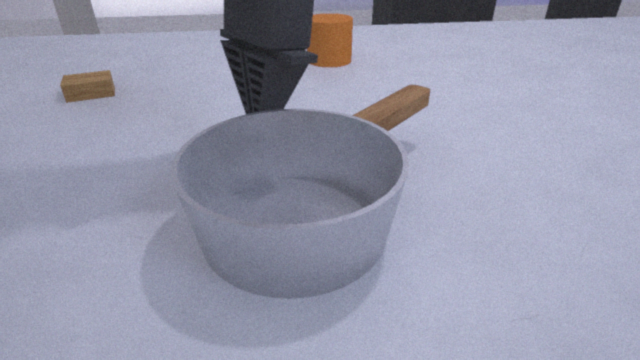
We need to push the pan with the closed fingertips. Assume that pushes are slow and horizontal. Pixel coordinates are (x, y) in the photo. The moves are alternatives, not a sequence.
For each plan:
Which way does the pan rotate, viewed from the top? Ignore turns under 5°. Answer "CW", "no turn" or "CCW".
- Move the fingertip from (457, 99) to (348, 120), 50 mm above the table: CCW
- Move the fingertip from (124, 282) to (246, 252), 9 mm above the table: CCW
